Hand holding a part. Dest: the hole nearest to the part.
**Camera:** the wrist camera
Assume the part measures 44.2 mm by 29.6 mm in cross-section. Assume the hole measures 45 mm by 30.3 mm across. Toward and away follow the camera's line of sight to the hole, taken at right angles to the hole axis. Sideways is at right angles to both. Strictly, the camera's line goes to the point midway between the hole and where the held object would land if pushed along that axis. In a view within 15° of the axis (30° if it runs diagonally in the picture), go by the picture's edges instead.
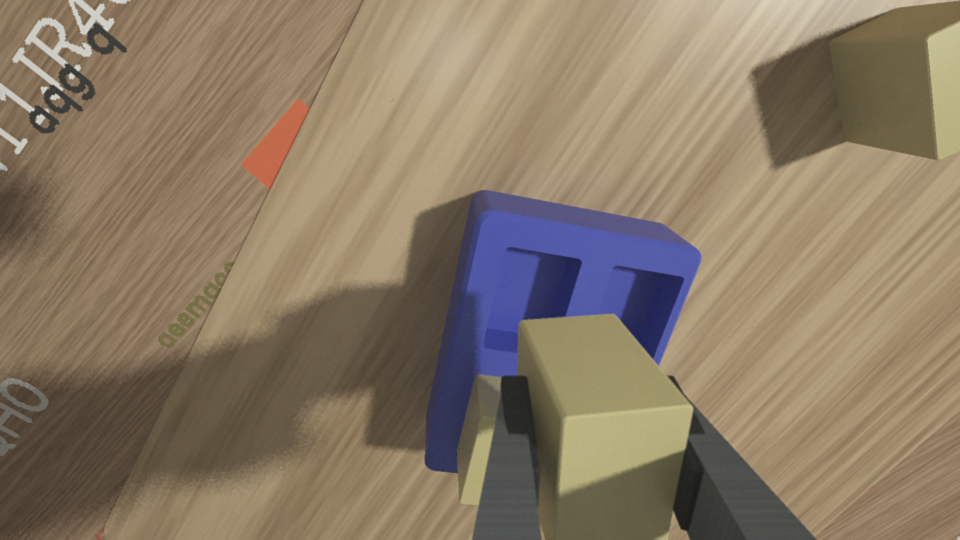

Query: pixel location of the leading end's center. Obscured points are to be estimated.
x=563, y=379
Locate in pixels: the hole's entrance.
x=530, y=305
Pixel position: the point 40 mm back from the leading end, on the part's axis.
x=613, y=478
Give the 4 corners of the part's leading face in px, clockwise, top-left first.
x=519, y=320, x=614, y=314, x=601, y=431, x=516, y=439
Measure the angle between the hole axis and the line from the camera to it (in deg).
29°
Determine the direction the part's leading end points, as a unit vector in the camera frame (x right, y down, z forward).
[-0.14, -0.38, 0.91]
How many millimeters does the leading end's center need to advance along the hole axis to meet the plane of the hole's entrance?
48.2 mm
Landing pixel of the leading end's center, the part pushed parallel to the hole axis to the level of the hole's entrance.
x=535, y=308
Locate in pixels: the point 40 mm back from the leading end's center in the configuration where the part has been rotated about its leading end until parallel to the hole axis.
x=602, y=479
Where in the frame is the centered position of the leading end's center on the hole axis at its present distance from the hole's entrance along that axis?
x=557, y=376
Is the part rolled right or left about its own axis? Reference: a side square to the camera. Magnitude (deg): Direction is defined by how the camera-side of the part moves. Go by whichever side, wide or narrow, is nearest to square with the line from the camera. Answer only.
right, 26°
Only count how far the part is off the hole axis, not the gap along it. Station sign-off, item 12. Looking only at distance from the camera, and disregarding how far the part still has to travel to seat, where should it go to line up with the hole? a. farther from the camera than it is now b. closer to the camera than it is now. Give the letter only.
b
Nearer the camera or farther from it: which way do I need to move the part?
Nearer the camera.
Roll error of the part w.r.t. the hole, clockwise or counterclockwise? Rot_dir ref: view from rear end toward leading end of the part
counterclockwise
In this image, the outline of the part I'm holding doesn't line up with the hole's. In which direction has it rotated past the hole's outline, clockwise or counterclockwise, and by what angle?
Counterclockwise, 12°.
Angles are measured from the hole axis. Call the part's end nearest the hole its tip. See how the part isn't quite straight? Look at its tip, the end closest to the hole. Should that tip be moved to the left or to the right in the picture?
Right
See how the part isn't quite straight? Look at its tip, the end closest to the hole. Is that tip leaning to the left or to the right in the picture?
Left
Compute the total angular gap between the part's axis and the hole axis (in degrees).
4°
